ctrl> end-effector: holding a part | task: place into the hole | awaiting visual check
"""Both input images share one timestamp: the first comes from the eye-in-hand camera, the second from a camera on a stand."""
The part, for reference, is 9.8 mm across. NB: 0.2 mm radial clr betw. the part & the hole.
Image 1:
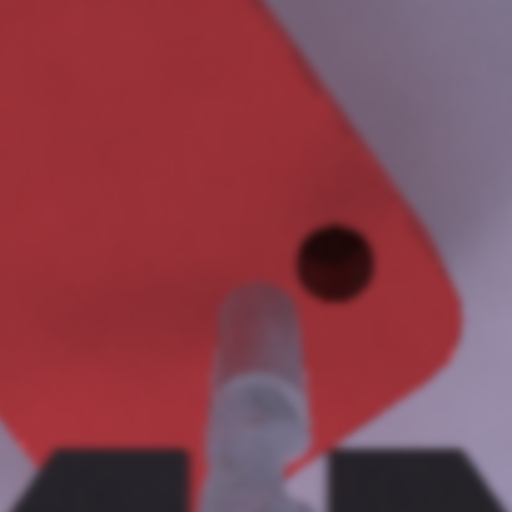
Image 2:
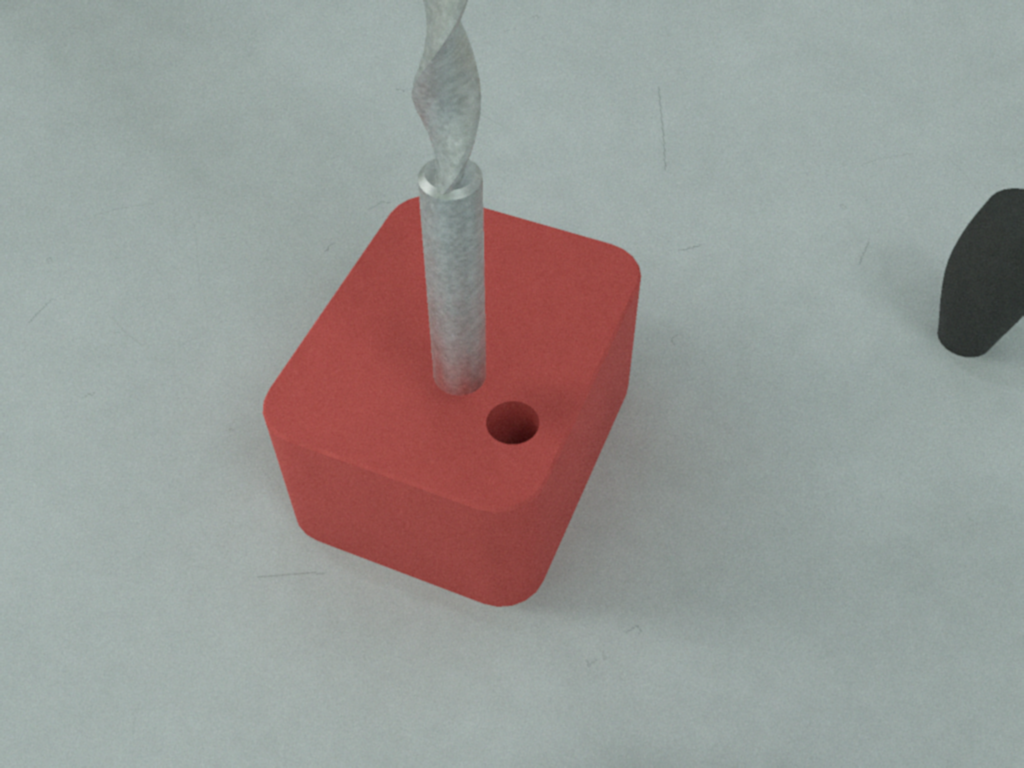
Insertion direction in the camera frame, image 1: [0.02, -0.24, 0.97]
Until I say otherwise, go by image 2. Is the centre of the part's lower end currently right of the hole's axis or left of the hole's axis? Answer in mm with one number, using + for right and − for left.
-9.4
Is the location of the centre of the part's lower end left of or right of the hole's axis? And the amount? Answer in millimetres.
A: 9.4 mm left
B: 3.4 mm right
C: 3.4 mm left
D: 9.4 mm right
A
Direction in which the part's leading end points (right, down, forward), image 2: [-0.01, 0.60, 0.80]
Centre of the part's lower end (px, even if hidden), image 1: (258, 319)
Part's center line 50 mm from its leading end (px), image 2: (450, 174)
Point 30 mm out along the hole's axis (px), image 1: (342, 314)
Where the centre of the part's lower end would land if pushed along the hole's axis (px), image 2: (461, 400)
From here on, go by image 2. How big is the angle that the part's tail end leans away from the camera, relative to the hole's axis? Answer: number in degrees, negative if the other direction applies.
0
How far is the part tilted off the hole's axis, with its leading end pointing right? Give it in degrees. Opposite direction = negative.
-1
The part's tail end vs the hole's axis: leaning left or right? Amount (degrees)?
Right, 1°
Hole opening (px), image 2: (512, 422)
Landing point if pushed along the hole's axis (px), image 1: (259, 307)
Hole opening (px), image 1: (335, 264)
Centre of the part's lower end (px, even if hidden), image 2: (460, 377)
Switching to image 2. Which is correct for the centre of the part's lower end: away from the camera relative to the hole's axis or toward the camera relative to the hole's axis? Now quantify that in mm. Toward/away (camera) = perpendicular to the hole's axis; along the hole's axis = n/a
Away, 5.7 mm
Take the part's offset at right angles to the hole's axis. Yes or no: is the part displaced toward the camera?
No
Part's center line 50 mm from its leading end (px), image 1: (258, 423)
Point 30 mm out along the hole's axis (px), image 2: (510, 317)
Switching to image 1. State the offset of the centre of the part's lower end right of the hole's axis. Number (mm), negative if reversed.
-9.5
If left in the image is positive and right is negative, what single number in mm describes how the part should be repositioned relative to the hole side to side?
-9.5 mm
